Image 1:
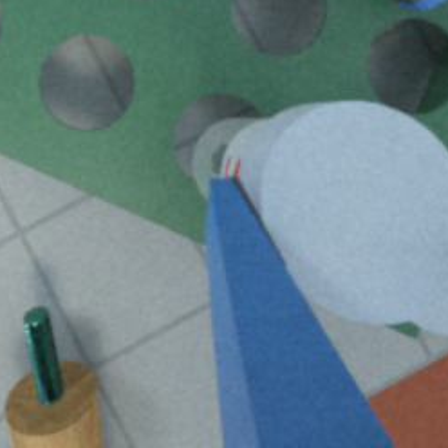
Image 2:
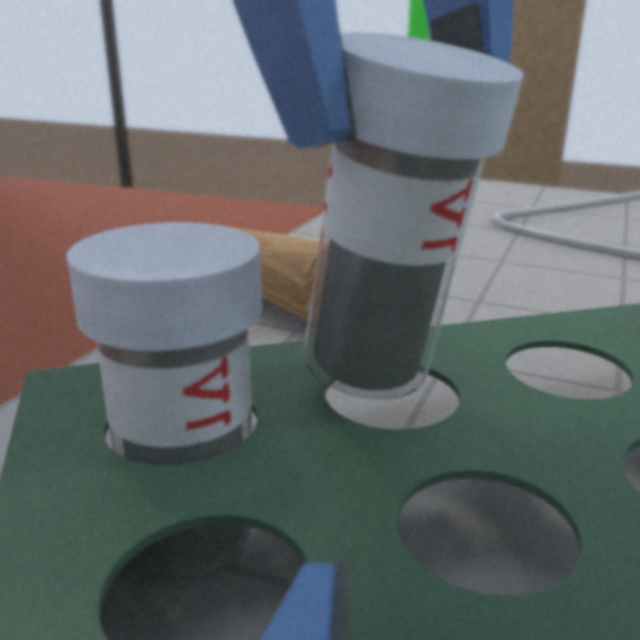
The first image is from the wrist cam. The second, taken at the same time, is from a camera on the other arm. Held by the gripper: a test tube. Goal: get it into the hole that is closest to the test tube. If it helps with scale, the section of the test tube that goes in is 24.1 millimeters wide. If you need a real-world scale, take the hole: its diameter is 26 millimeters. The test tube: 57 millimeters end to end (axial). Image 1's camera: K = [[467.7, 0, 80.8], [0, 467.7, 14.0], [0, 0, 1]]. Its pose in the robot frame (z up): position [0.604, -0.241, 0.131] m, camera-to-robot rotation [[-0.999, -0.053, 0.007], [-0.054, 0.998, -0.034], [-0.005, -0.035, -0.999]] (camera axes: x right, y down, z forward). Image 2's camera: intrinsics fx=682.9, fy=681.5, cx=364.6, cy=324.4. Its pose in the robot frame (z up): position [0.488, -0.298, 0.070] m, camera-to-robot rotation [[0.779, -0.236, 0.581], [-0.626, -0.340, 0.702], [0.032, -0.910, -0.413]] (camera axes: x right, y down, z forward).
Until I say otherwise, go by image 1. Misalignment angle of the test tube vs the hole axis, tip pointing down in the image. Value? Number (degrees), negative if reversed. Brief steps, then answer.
Tip at (238, 165)
50 mm back along its center line: (340, 199)
If it were straight, that would be at (349, 262)
The difference has a component of 60.9 px up in the image
At about 6.73 px/mm, that's 60.9 / 6.73 = 9.0 mm
Its tail end leans asin(9.0 / 50) = 10° that way, so its tip points down in the image
Final answer: 10
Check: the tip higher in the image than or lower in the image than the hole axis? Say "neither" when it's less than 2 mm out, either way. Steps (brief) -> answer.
Tip at (238, 165), hole at (221, 142)
Gap along the axis ≈ 4.9 mm
Pushed straight in, it lands at (232, 160)
Its miss has a component of 18.6 px down in the image
Scale that way ≈ 3.78 px/mm
Offset = 18.6 / 3.78 = 4.9 mm
Final answer: lower
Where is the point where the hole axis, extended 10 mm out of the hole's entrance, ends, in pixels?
(233, 151)
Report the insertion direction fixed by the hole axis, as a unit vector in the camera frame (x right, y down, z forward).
[0.00, 0.03, 1.00]
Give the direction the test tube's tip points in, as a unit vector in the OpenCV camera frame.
[0.02, 0.22, 0.98]
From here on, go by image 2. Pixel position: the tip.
(365, 364)
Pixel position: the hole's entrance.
(392, 391)
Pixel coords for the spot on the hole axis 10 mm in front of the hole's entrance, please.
(395, 345)
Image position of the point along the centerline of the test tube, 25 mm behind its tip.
(388, 247)
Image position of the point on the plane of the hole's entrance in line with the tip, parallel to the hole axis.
(364, 386)
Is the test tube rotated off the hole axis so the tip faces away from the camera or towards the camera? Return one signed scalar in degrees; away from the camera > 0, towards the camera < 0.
7
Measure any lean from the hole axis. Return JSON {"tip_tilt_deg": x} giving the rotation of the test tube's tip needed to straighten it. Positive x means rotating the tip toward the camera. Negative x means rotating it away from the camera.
{"tip_tilt_deg": 7}
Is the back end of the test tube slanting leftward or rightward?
It slants rightward.
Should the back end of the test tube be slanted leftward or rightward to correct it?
It should be slanted leftward.
